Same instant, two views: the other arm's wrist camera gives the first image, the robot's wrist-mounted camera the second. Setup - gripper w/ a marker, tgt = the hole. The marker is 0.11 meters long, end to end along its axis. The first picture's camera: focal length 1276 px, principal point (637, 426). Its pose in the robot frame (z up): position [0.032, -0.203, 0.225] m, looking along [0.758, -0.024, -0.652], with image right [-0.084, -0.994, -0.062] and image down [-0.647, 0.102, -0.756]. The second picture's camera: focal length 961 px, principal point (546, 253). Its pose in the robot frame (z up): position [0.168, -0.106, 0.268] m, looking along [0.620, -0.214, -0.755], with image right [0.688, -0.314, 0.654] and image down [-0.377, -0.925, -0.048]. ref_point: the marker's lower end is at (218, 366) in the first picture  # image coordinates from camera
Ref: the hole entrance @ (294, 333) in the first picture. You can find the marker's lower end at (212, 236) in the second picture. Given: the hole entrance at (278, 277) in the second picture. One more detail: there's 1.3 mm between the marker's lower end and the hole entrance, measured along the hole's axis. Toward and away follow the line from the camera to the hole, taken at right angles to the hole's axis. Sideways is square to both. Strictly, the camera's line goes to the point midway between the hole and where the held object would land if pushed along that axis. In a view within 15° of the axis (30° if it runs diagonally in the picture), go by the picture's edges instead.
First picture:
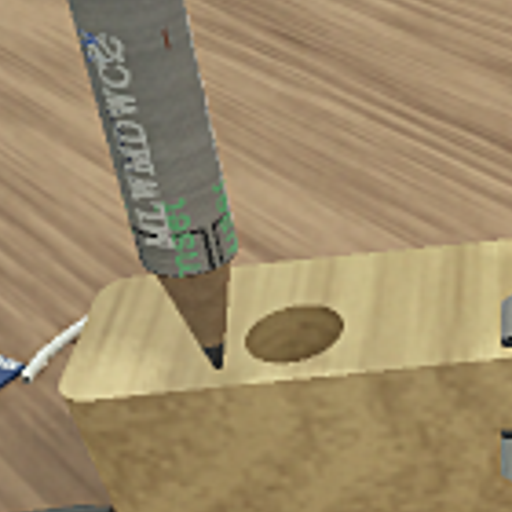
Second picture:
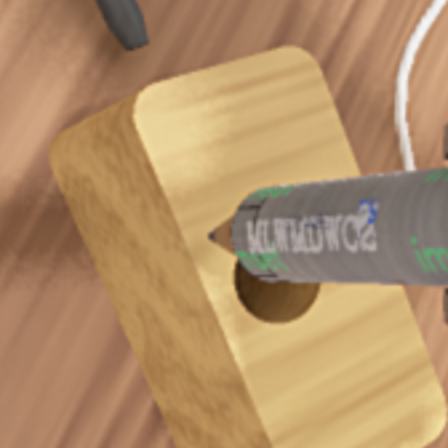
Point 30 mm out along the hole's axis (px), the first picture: (258, 211)
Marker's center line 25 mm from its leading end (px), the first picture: (191, 261)
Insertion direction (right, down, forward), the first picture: [0.06, 0.76, 0.65]
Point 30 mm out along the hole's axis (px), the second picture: (345, 273)
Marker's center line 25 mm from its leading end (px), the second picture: (270, 234)
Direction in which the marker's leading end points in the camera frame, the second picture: [-0.70, 0.01, 0.71]
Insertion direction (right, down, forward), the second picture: [-0.65, 0.05, 0.75]
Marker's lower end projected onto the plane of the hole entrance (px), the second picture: (209, 236)
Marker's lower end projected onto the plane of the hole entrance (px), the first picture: (220, 371)
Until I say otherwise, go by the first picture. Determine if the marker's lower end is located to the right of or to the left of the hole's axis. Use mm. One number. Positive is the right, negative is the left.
-16.8
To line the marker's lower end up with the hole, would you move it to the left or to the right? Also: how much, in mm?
16.8 mm right
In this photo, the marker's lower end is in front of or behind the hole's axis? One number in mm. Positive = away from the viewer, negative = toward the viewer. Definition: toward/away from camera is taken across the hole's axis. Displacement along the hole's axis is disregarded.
-6.1
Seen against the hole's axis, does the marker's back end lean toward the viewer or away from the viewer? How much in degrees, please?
1° away
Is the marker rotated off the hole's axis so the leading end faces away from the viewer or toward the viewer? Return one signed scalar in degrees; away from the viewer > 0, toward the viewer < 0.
-1
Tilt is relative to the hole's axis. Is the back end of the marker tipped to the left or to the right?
right
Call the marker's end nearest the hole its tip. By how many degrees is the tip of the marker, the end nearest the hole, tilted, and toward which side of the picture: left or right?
4° to the left
